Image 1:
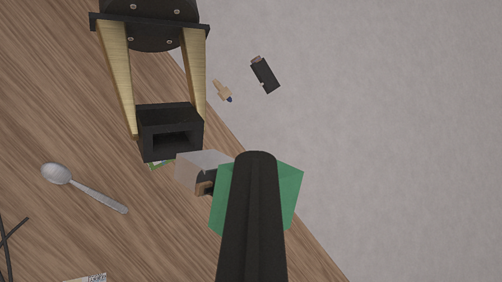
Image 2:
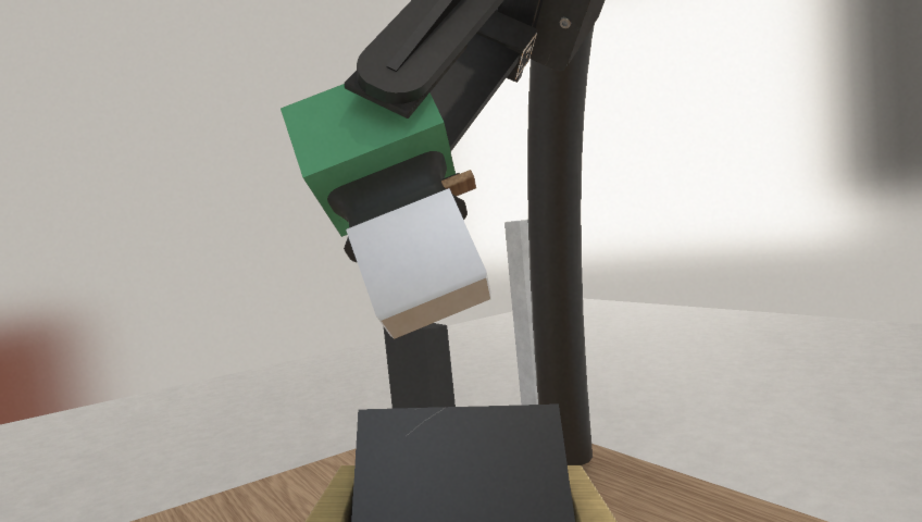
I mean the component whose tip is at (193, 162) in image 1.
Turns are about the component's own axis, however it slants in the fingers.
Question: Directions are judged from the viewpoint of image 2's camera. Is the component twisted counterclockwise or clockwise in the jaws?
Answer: Counterclockwise
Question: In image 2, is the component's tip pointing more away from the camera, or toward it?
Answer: Toward
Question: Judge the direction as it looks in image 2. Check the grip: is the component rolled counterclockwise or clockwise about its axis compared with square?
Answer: Counterclockwise
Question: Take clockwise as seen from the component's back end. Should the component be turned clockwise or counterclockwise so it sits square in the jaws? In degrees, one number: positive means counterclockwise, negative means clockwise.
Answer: 17
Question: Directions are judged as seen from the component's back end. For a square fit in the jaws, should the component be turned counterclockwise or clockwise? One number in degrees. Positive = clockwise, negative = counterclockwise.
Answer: -17
